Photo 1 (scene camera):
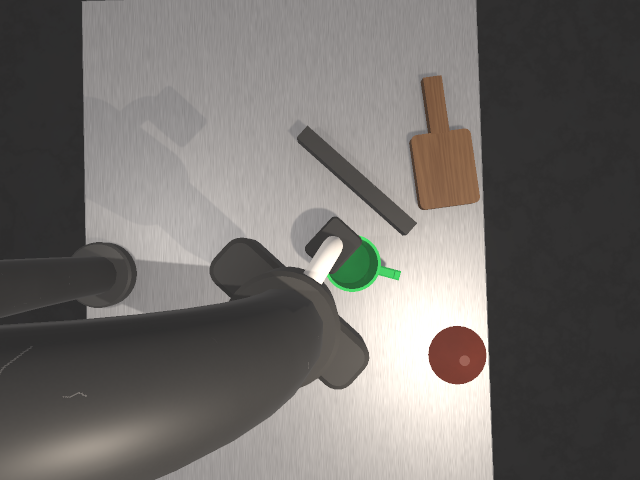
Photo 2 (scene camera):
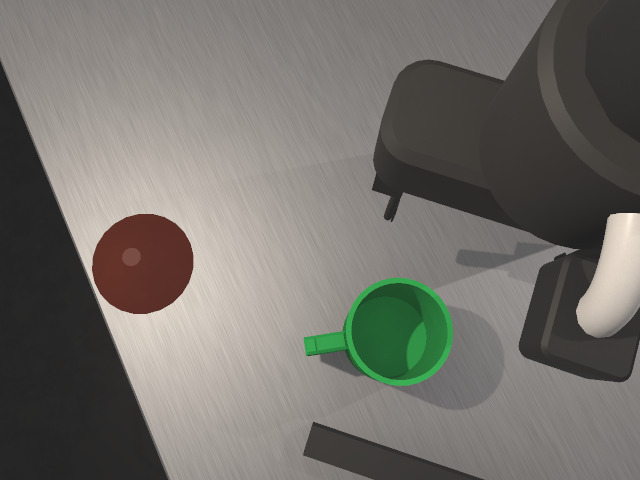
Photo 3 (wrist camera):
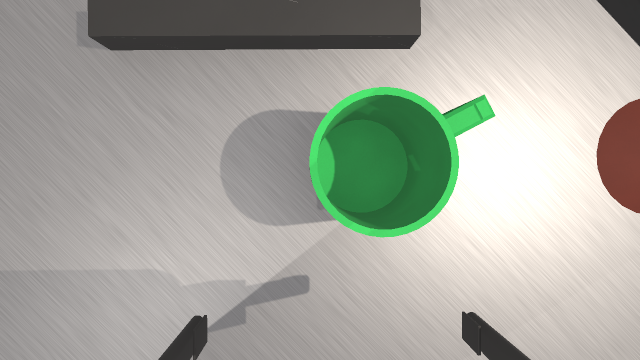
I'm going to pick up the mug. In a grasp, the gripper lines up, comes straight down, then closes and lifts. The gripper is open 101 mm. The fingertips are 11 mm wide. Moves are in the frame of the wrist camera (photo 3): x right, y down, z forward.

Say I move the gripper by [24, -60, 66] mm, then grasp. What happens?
It's held firmly, and lifts cleanly.
